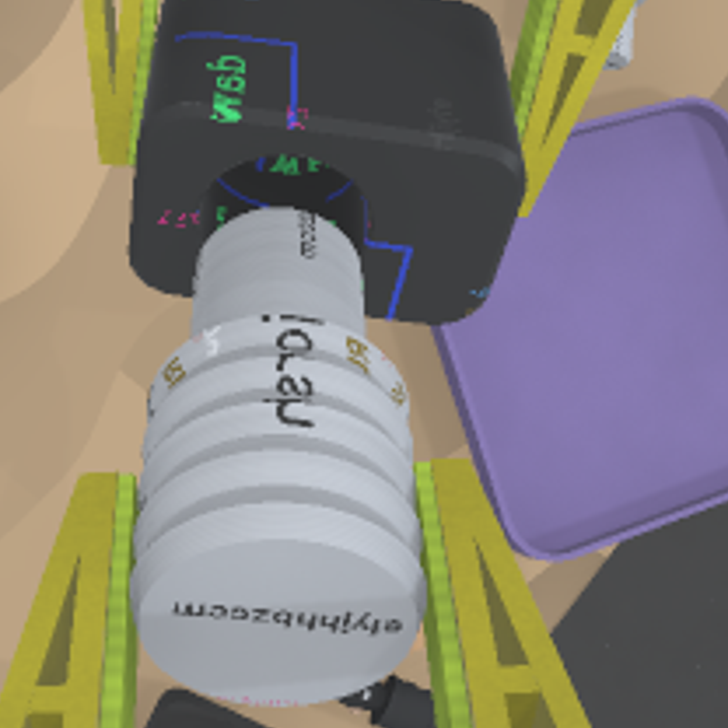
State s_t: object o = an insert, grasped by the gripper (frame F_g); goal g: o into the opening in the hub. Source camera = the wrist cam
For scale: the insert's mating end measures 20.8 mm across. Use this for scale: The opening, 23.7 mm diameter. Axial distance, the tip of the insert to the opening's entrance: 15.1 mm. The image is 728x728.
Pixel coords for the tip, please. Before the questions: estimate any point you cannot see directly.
(278, 272)

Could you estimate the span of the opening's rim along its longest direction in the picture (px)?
172 px

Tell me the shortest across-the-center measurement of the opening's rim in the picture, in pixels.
129 px

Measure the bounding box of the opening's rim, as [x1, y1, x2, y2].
[197, 158, 369, 287]

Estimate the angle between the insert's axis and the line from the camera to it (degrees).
37°

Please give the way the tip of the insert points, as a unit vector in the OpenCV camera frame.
[-0.02, -0.75, 0.66]

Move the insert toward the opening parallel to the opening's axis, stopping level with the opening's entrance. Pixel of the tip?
(281, 196)

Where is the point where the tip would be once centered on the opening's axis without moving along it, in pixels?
(281, 301)

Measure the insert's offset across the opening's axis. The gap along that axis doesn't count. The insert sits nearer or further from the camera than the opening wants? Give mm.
Nearer, 5 mm.

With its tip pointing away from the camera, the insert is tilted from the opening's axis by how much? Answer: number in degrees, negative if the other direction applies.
6

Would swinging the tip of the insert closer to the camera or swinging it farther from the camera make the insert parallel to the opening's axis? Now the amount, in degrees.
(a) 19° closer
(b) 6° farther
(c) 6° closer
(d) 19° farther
c

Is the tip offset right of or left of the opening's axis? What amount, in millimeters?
0 mm

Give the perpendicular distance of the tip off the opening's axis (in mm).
5 mm
